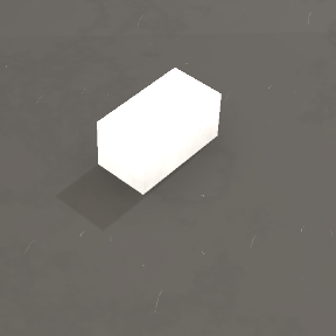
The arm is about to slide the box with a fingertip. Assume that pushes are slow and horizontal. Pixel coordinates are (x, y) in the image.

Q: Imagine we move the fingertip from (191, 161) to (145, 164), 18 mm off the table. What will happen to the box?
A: It slides, and turns clockwise by about 20° (seen from above).

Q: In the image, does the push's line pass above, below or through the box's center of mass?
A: Below it

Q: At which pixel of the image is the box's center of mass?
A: (159, 129)
